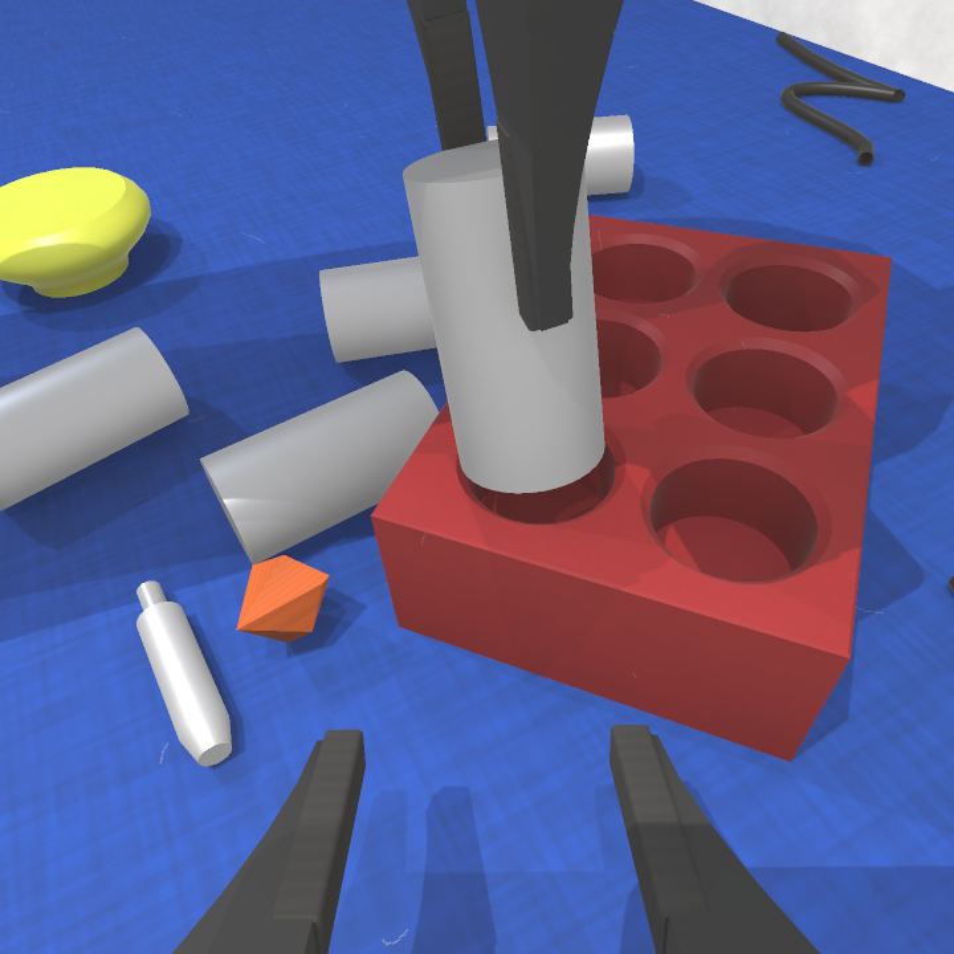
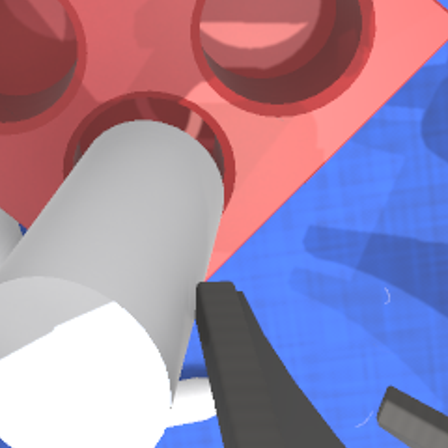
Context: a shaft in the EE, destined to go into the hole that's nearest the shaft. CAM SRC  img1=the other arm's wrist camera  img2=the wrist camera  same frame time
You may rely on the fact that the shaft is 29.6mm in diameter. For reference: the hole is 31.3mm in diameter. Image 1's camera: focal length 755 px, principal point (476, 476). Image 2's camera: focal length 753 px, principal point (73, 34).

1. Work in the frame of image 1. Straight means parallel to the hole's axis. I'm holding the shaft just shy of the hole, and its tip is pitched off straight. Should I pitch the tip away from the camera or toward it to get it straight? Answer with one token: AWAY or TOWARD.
AWAY

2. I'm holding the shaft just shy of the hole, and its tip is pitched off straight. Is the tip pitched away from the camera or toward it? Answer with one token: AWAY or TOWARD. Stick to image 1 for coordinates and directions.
TOWARD

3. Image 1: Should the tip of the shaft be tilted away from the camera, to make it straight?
Yes

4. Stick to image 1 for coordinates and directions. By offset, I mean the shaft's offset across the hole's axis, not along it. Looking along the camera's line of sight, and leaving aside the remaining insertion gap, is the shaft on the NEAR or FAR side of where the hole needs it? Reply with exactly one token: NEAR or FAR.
NEAR

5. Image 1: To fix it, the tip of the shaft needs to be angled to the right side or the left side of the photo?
It needs to be angled to the left side.

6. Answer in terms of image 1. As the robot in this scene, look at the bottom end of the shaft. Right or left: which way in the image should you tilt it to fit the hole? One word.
left

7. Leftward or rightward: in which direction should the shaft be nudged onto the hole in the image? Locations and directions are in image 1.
Rightward

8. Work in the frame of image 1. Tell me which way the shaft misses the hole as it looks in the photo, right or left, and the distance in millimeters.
Left, 2 millimeters

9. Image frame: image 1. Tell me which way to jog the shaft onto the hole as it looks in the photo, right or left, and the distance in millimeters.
Right, 2 millimeters
